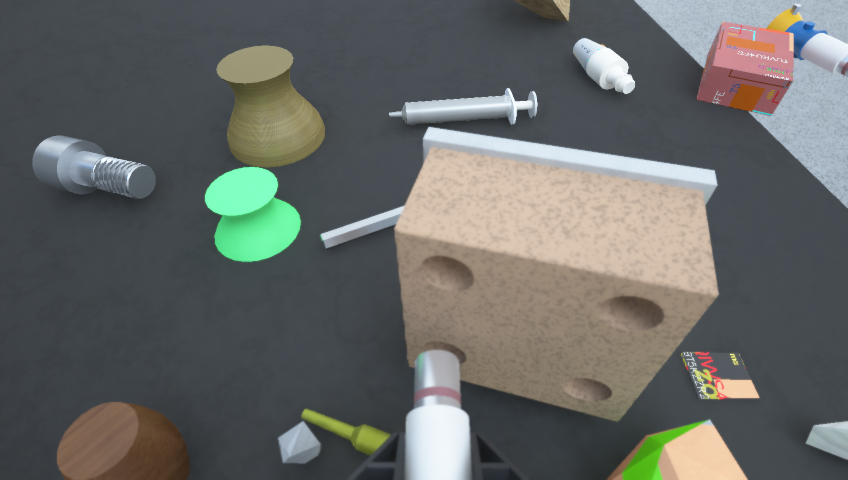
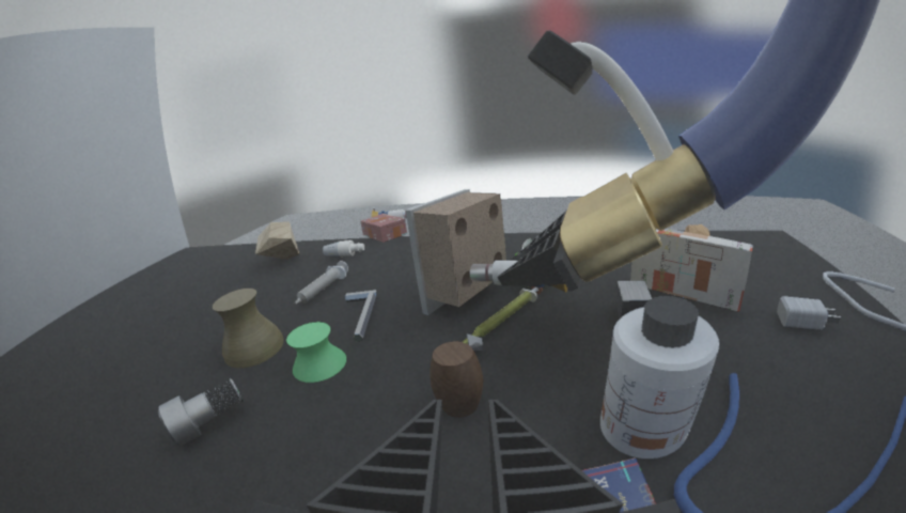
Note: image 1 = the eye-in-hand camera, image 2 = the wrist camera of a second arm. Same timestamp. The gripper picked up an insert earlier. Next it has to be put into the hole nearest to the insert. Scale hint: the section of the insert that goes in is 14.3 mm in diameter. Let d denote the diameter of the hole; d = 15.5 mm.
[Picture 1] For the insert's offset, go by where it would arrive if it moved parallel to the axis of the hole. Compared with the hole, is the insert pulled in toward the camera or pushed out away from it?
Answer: Pulled in
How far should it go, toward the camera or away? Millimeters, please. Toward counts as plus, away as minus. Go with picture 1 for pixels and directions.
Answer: -8 mm
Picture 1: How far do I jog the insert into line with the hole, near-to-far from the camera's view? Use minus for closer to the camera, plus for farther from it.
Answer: +8 mm
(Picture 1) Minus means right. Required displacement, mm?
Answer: -2 mm
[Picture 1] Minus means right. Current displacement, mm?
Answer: 2 mm
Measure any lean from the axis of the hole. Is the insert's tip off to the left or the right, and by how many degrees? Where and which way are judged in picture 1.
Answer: The left, 15°
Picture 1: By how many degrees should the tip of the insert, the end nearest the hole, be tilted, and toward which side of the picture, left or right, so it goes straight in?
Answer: 15° to the right
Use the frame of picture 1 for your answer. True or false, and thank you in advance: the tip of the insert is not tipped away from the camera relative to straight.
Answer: False
